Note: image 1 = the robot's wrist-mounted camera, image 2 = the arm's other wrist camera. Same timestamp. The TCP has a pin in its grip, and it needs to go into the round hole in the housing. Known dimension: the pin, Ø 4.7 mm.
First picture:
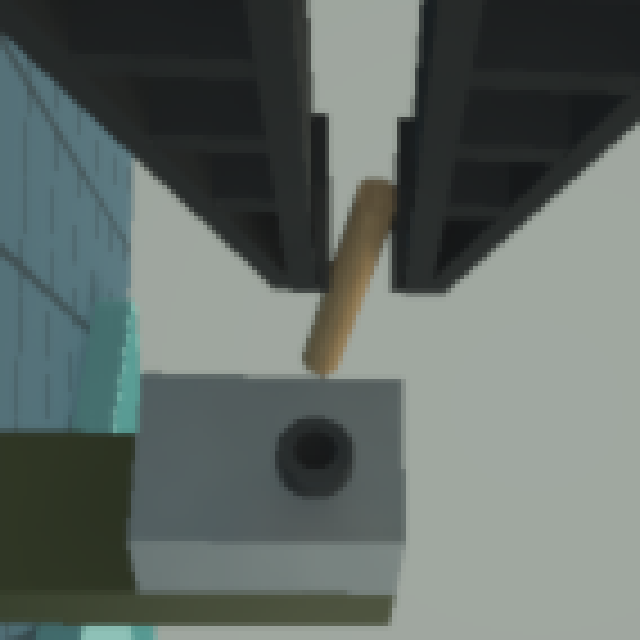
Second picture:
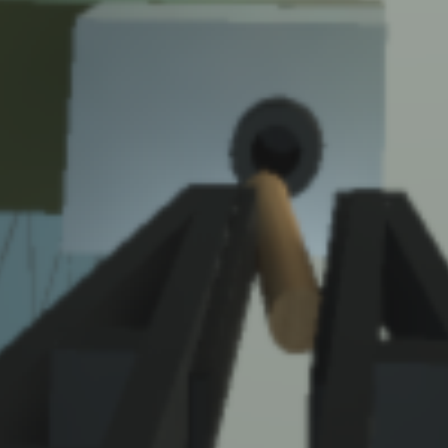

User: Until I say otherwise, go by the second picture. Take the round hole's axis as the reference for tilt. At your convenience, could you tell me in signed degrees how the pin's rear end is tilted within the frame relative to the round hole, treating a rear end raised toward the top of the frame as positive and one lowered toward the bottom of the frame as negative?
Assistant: -2°

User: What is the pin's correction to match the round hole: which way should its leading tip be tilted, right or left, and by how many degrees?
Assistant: Right, 8 degrees

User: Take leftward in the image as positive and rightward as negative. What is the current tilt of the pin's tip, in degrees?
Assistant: 8°
